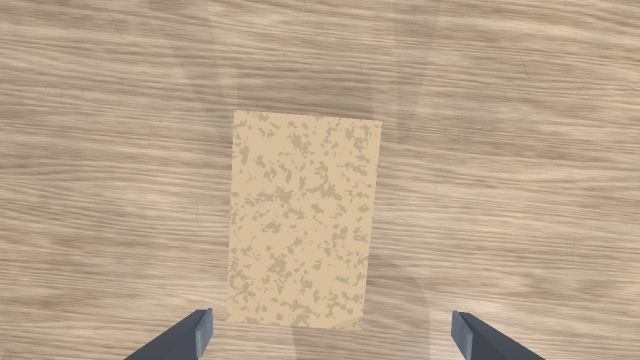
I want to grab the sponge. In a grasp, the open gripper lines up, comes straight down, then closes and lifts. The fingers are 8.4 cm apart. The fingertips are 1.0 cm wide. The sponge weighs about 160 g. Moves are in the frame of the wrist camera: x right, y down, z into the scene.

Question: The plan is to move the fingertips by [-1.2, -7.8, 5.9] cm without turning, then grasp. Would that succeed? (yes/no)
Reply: yes

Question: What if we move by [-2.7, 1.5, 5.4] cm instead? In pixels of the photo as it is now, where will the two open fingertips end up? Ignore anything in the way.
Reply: [188, 310] and [358, 311]
